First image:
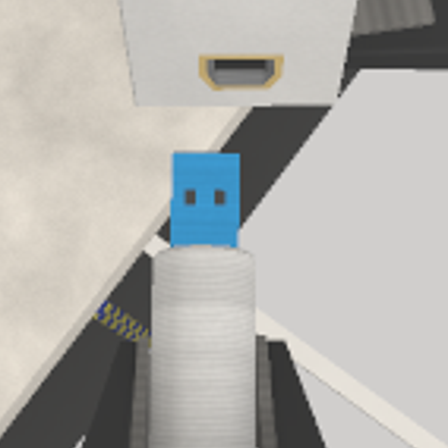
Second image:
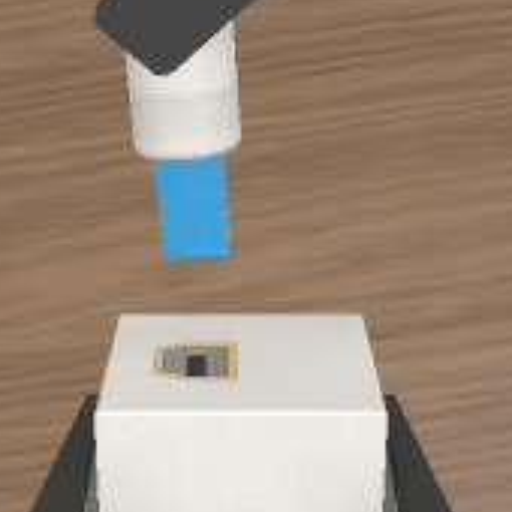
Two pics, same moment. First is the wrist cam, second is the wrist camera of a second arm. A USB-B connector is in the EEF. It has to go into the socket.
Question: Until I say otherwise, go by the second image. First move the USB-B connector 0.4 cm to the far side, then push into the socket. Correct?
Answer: Not yet. That move goes the wrong way. Swing the USB-B connector's tail end 4.0° right, pivoting on its leading end. Move the USB-B connector 0.4 cm to the near side. Then slide it straight in.
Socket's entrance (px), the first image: (240, 72)
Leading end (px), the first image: (205, 161)
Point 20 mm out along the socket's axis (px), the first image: (242, 222)
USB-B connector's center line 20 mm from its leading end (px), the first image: (203, 322)
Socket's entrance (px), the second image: (196, 360)
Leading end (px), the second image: (197, 248)
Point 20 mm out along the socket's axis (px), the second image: (193, 193)
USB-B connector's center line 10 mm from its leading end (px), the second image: (190, 164)
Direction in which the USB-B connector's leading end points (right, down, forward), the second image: [0.07, 0.94, 0.34]
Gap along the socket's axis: 1.2 cm
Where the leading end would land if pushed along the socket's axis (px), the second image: (198, 345)
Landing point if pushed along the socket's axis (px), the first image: (205, 72)
